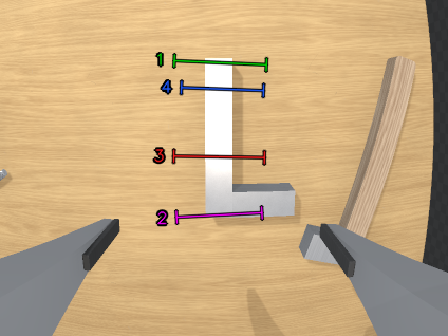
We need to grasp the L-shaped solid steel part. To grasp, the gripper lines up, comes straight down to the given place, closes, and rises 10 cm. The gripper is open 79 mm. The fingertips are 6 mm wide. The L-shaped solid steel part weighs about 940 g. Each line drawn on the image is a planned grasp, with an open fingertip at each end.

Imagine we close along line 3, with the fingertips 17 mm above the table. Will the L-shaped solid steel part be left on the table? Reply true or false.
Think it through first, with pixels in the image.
Open fingertips: (173, 156) and (264, 157)
Way in: clear.
The fingers overlap it by 11 mm from their tips.
Width at the pads: 22 mm
Once gripped, the pads press on it head-on.
Weight: about 940 g
Center of mass: (231, 156), 12 mm horizontally from the middle of where it's gripped
The pads can hold that.
Answer: false
